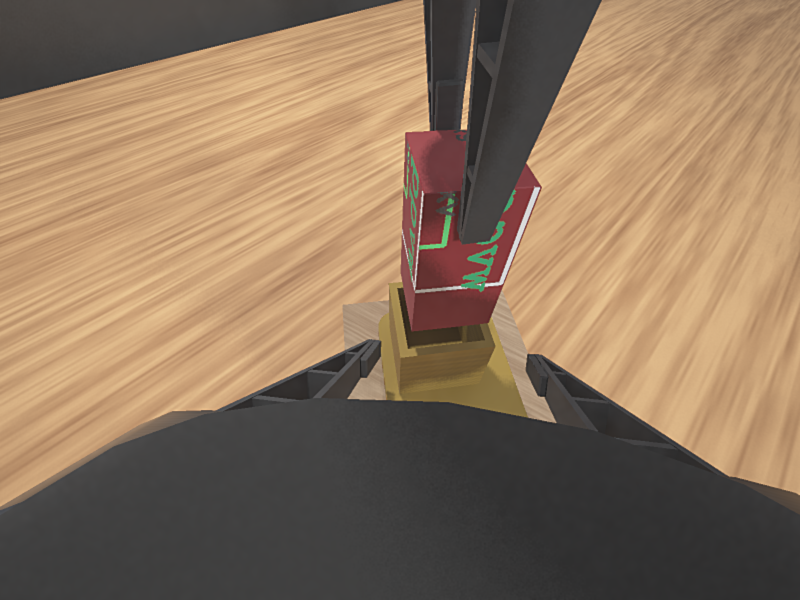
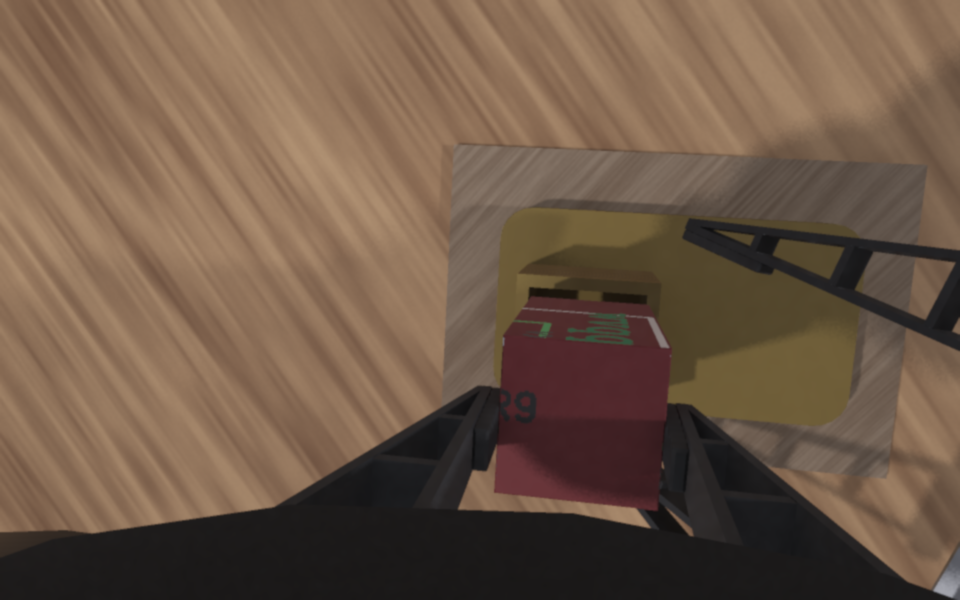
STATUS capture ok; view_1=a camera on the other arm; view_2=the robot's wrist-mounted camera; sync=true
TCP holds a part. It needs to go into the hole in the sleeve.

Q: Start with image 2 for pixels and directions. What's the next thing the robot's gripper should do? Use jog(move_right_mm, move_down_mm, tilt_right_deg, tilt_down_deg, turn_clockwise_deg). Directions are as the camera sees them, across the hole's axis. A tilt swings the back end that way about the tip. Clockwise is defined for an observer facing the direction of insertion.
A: jog(-0.6, 0.0, 0, 0, 0)
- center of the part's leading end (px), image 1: [442, 296]
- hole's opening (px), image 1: [438, 312]
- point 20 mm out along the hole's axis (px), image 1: [445, 277]
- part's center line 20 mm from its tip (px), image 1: [449, 256]
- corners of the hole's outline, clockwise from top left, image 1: [397, 288], [465, 281], [485, 340], [407, 349]
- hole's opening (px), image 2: [583, 348]
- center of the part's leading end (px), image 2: [585, 357]
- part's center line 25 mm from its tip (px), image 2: [583, 382]
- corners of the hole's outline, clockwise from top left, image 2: [528, 286], [647, 295], [637, 410], [521, 399]
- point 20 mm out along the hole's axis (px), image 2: [581, 366]
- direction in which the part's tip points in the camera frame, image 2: [0.15, -0.12, 0.98]
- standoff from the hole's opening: 10.3 mm
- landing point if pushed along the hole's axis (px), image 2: [585, 348]
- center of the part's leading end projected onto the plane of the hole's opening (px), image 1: [439, 314]
